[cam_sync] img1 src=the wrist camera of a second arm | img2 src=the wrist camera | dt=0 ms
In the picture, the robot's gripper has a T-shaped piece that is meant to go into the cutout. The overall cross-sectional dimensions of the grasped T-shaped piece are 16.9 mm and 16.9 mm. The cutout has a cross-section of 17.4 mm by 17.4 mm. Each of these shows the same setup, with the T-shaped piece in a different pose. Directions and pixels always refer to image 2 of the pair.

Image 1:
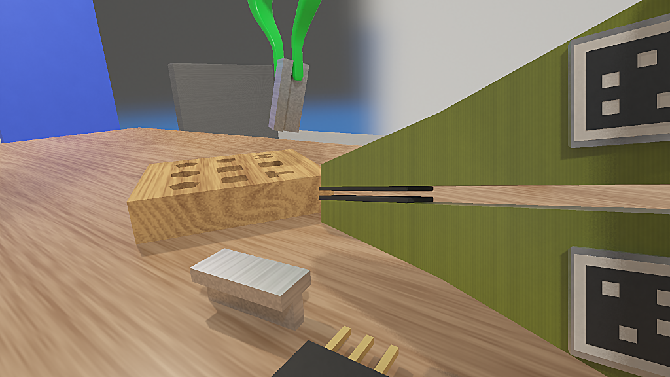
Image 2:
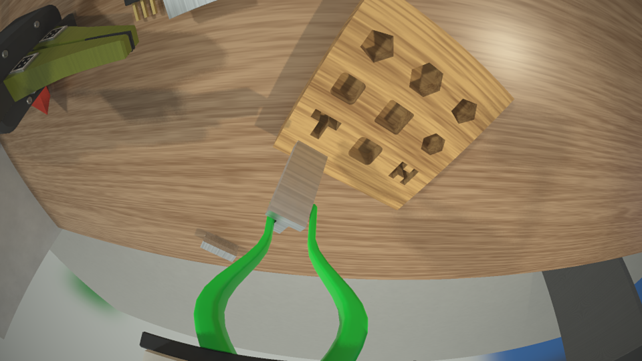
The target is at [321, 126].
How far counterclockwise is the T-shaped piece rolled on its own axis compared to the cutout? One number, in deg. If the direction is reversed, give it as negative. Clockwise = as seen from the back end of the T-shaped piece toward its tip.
-1
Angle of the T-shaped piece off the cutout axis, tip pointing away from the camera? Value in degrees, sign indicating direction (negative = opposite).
-12
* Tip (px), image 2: [306, 157]
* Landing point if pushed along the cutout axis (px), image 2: [312, 129]
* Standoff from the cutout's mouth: 27.8 mm

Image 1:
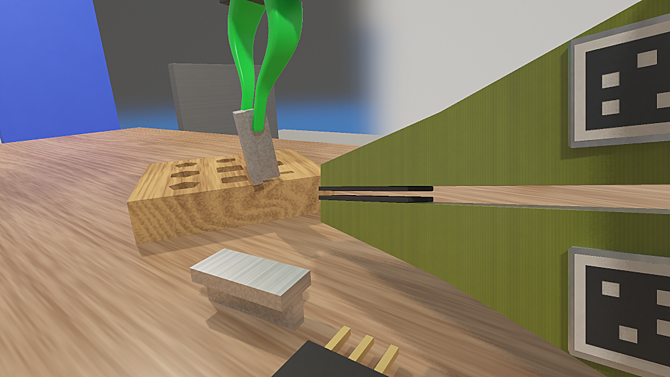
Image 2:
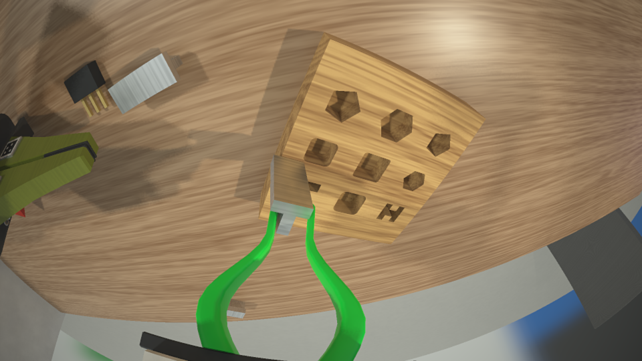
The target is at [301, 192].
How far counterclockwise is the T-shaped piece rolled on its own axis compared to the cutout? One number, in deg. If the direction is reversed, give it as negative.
0
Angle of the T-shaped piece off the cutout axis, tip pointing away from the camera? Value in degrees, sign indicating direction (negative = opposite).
7
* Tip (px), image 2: [284, 171]
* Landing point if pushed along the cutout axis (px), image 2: [284, 170]
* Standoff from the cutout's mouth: 1.7 mm

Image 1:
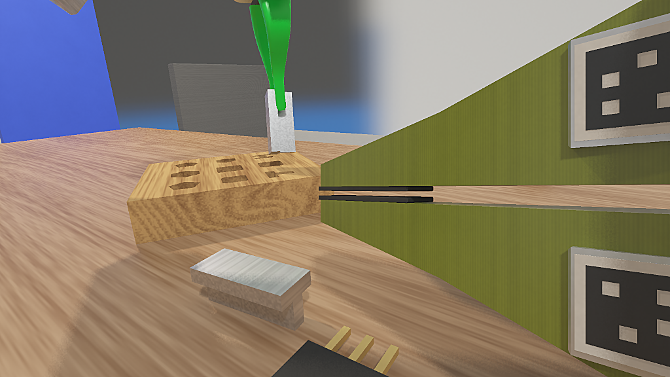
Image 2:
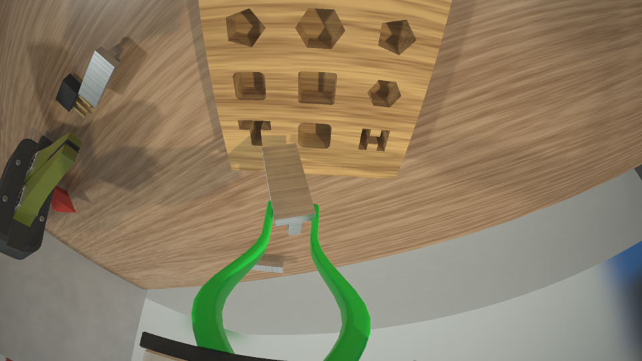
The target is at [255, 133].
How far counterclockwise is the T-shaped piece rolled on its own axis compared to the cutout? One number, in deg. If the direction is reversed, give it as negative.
-3
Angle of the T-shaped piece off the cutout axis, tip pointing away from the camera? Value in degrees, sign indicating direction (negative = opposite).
0
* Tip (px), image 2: [279, 156]
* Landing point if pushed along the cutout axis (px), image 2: [281, 142]
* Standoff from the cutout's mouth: 10.6 mm

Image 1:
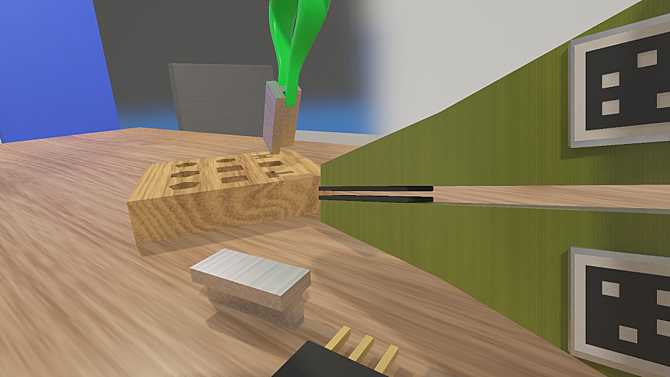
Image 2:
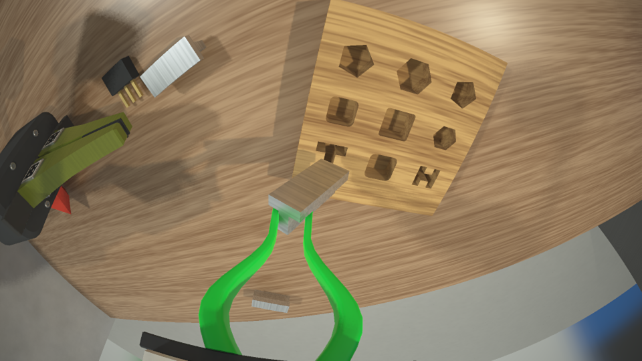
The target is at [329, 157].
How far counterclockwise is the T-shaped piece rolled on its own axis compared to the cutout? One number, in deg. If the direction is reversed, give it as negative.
6
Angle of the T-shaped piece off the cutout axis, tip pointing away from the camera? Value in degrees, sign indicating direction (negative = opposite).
7
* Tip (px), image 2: [332, 178]
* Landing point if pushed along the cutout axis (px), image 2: [332, 160]
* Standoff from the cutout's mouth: 18.2 mm

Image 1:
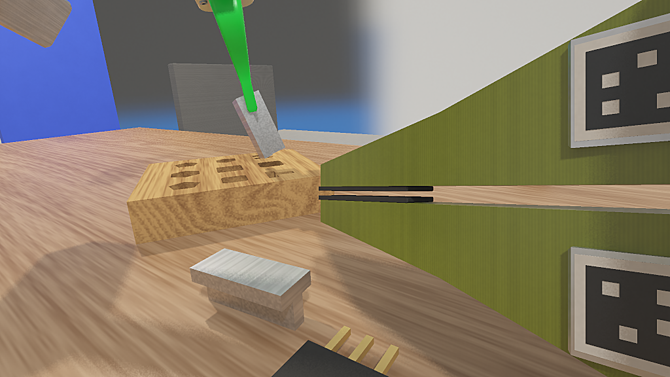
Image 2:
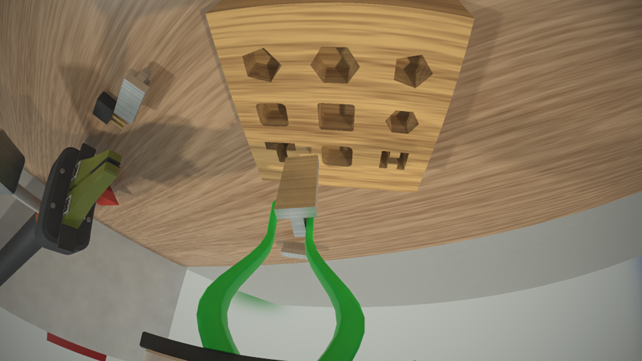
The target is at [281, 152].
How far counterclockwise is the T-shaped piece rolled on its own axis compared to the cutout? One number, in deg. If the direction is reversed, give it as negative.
4
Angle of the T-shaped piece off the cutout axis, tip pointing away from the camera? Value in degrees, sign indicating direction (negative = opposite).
21
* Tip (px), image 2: [303, 169]
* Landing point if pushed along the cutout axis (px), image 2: [307, 154]
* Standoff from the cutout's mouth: 10.9 mm

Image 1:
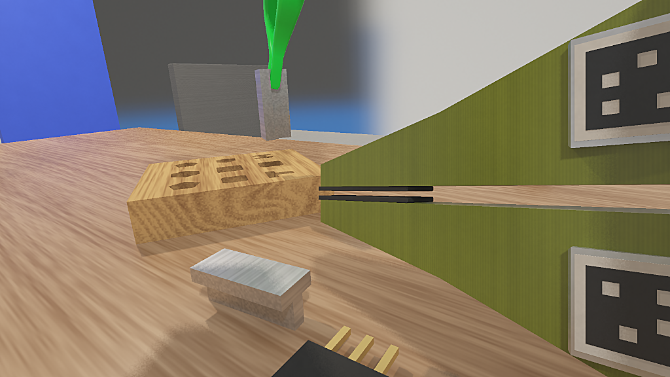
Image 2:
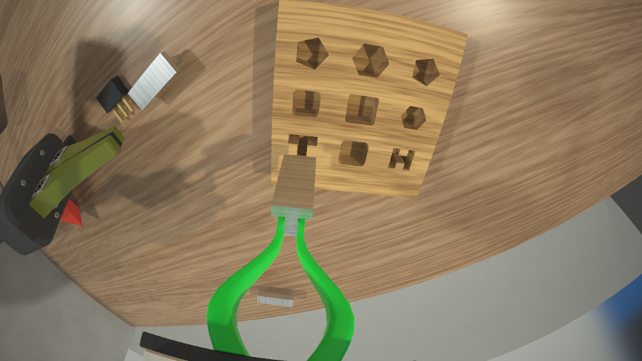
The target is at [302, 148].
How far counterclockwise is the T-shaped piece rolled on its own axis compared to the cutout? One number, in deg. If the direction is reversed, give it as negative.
0
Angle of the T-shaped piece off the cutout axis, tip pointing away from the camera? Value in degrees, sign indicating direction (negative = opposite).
0
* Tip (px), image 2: [299, 169]
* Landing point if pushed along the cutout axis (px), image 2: [302, 148]
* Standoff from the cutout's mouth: 23.1 mm
